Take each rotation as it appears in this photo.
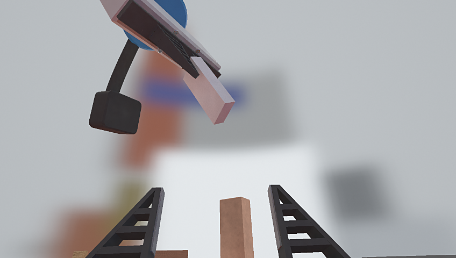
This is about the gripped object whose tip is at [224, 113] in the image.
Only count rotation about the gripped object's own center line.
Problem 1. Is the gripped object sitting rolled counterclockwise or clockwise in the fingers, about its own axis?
Counterclockwise

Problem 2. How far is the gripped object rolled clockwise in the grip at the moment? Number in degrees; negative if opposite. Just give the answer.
-32
